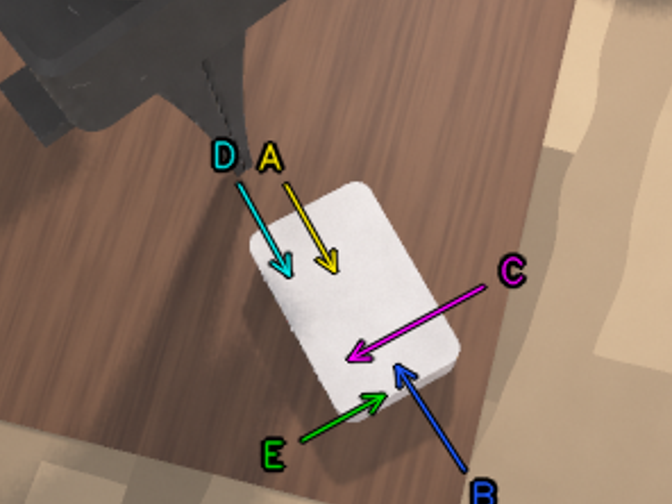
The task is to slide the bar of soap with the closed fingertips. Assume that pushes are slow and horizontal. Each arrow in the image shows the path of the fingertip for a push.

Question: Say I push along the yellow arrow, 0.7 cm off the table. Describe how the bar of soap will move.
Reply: It slides along with almost no turn.
